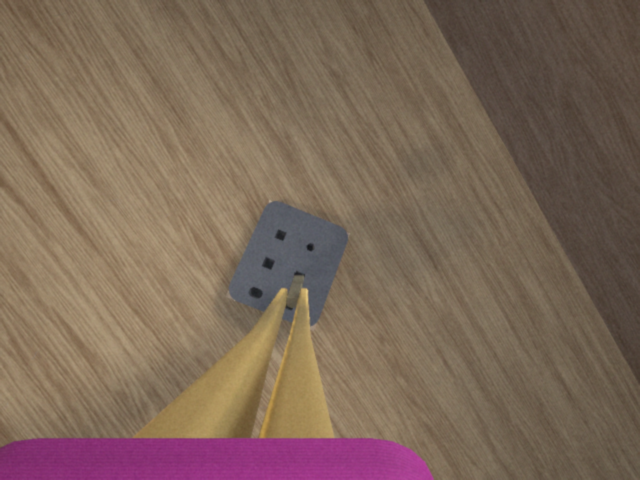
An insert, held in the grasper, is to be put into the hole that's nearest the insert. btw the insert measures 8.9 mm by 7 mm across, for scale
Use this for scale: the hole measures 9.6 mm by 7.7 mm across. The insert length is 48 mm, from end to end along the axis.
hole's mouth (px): [299, 275]
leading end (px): [298, 278]
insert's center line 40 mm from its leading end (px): [293, 296]
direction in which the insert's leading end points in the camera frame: [0.00, -0.17, 0.99]
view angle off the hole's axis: 3°
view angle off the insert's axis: 19°
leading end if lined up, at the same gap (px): [300, 274]
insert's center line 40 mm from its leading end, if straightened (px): [300, 276]
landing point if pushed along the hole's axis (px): [298, 278]
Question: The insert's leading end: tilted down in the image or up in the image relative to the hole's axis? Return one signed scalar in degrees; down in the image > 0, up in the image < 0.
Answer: -20
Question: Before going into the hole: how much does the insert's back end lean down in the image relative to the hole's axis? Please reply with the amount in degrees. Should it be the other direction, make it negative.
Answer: 20
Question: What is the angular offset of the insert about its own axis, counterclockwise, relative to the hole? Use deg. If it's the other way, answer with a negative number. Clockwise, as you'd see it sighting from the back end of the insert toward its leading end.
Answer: 22
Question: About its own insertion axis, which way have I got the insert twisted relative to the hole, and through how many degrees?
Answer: Counterclockwise, through 22 degrees.
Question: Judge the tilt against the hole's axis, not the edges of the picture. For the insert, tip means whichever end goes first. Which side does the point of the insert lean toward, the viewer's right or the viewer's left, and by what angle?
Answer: The viewer's right, 6°
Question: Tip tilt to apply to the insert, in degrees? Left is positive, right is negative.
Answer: +6°
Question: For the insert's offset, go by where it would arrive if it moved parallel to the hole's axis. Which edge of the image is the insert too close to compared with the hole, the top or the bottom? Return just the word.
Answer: bottom
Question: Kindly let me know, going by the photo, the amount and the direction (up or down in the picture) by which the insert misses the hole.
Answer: Down, 3 mm
